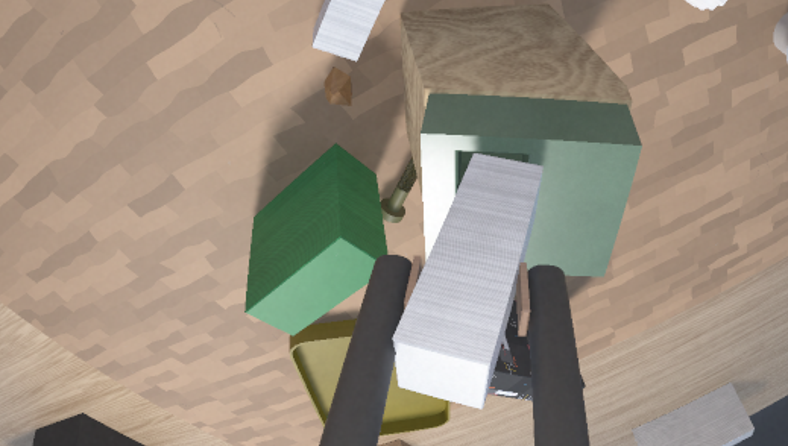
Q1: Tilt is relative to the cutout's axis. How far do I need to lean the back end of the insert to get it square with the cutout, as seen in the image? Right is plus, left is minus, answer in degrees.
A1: 11.9°
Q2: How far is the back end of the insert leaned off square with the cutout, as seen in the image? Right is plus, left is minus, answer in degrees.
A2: -11.9°
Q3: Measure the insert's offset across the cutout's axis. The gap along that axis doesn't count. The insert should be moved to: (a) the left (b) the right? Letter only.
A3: a
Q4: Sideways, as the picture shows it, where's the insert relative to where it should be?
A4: Too far right
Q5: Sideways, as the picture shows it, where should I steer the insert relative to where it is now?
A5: Further left
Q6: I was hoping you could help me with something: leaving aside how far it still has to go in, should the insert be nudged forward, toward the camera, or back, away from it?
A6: back
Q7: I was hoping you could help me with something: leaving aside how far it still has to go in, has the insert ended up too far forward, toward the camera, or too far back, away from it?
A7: forward
